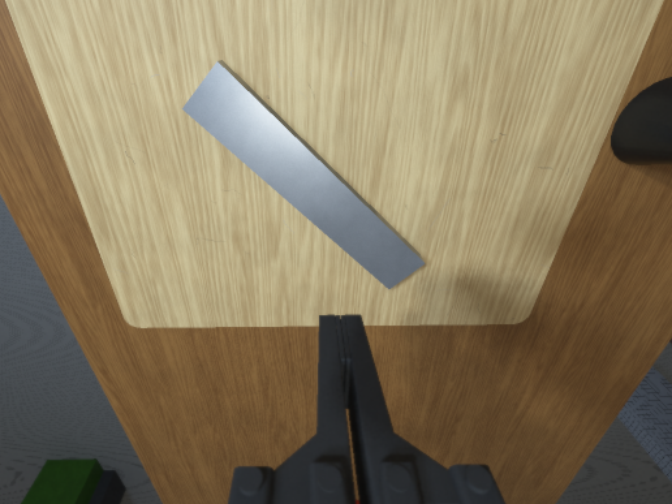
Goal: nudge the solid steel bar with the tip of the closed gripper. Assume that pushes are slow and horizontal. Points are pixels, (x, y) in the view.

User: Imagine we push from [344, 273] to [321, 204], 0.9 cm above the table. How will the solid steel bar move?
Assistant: It slides, and turns counterclockwise by about 15° (seen from above).
